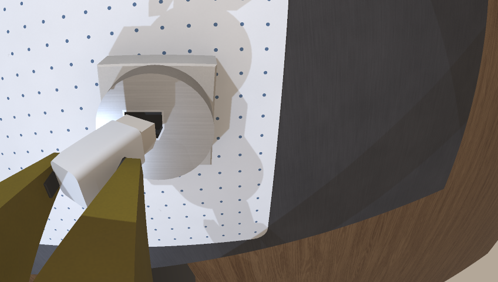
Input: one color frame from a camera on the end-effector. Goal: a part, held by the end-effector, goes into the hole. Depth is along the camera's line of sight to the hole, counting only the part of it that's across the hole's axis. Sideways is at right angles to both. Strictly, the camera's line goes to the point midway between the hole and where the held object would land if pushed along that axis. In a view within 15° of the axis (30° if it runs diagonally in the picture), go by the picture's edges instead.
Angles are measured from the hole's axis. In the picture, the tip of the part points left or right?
right
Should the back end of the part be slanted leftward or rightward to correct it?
It should be slanted rightward.
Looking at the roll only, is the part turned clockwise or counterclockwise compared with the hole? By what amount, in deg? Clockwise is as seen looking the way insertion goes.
Counterclockwise, 1 deg
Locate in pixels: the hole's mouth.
(143, 125)
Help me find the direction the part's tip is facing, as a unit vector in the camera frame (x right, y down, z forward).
[0.37, -0.46, 0.81]
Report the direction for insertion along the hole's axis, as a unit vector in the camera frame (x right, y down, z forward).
[-0.17, -0.53, 0.83]
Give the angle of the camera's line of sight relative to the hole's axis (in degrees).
31 deg
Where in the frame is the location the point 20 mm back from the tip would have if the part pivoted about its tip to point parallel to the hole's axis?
(134, 155)
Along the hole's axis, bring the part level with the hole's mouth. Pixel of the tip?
(143, 125)
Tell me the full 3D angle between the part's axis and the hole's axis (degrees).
32 deg
